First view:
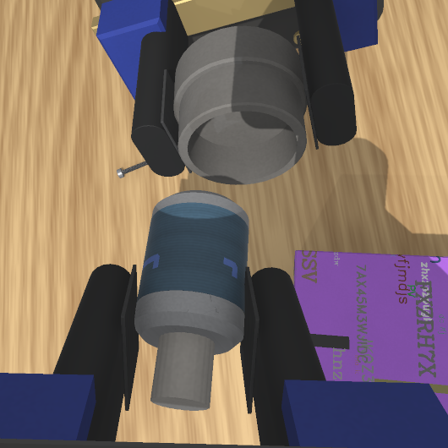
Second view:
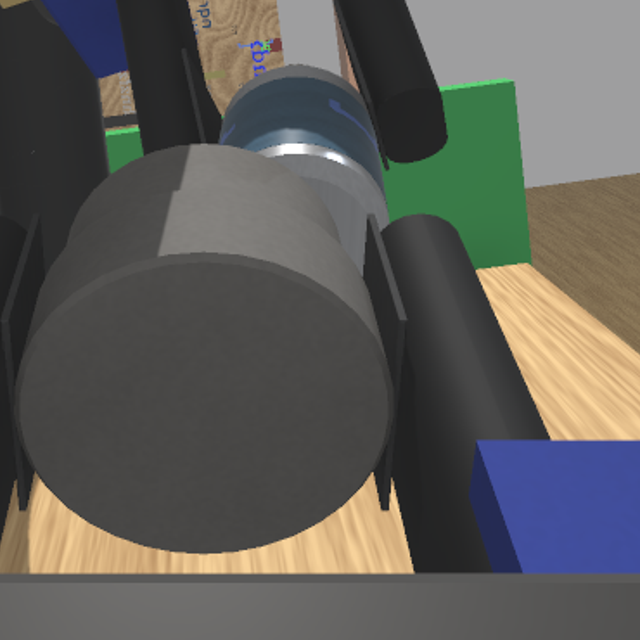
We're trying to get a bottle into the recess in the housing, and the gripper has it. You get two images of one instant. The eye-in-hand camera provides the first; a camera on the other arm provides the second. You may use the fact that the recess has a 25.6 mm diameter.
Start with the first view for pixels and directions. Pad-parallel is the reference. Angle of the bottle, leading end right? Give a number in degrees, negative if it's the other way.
5
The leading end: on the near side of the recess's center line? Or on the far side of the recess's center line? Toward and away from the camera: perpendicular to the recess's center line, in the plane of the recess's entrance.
far side
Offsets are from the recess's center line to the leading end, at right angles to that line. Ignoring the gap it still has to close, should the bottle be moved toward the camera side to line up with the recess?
Yes
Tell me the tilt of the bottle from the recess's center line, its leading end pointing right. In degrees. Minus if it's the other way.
5
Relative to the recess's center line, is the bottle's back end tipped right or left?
left
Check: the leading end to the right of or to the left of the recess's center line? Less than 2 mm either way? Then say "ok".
left
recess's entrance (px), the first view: (241, 149)
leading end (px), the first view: (201, 212)
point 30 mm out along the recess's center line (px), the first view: (247, 264)
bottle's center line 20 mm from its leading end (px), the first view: (192, 291)
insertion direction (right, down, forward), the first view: [0.02, -0.84, 0.54]
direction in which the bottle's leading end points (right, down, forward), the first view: [0.11, -0.83, 0.54]
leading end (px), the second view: (297, 243)
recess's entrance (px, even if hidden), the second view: (203, 266)
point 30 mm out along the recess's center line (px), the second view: (203, 145)
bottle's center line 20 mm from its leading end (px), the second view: (297, 164)
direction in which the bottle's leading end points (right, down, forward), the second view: [-0.08, 0.43, -0.90]
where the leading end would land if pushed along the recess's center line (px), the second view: (307, 303)
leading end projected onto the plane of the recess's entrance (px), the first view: (201, 169)
